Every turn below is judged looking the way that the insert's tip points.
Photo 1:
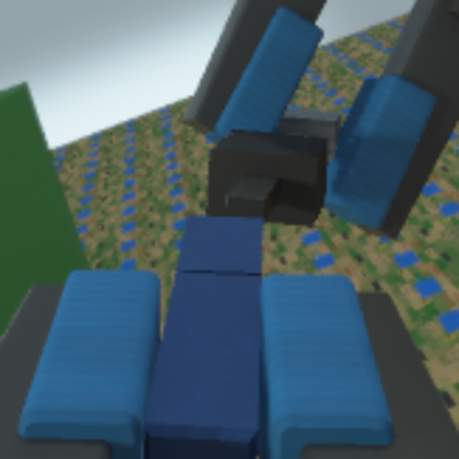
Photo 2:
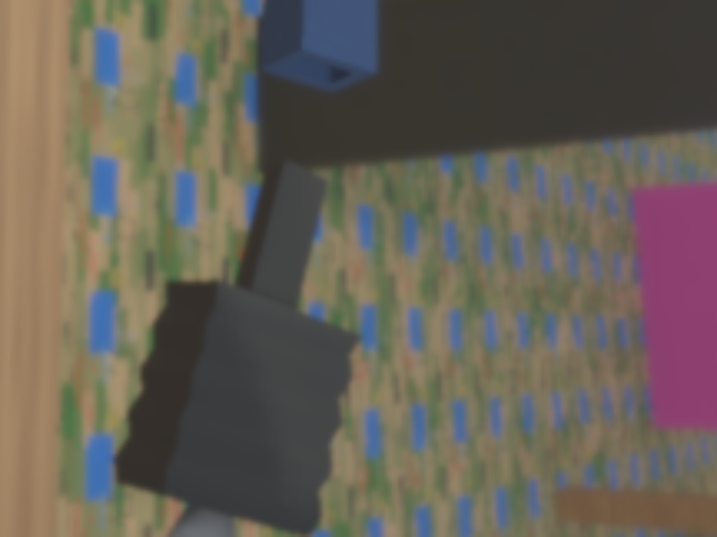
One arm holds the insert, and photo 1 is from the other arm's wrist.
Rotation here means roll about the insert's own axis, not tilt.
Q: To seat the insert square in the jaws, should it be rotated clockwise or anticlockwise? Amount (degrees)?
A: Anticlockwise, 29°

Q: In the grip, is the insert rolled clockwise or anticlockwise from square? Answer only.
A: Clockwise
